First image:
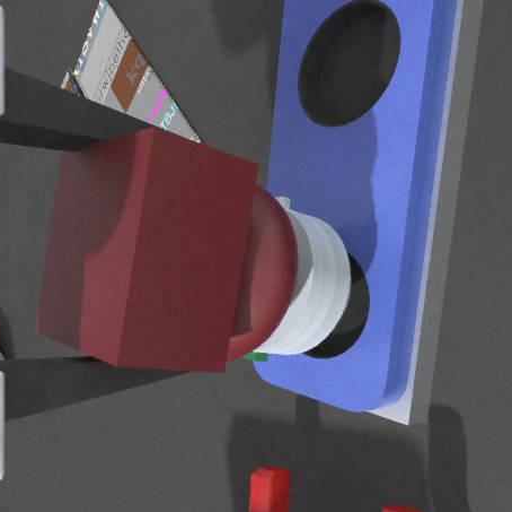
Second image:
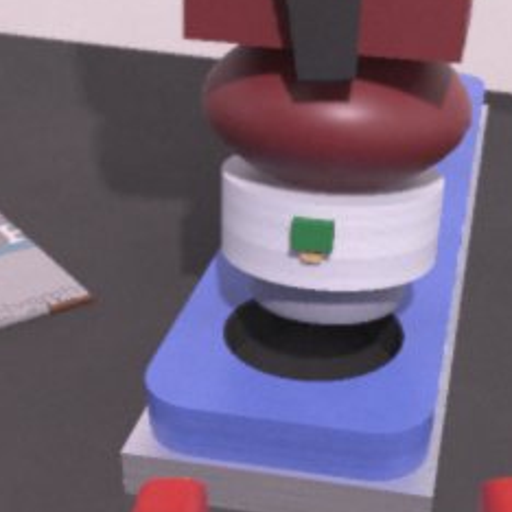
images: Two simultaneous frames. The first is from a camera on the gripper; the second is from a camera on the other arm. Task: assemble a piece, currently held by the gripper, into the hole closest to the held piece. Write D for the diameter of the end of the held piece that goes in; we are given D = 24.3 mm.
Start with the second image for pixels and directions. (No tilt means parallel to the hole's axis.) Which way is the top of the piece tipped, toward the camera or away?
away
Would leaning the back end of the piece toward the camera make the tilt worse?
No
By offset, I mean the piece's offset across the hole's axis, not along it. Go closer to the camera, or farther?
Closer.
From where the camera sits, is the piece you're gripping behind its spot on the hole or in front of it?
Behind
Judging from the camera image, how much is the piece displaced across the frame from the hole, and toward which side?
2 mm toward the right
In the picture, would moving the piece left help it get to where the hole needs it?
Yes
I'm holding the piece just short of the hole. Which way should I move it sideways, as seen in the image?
Left.
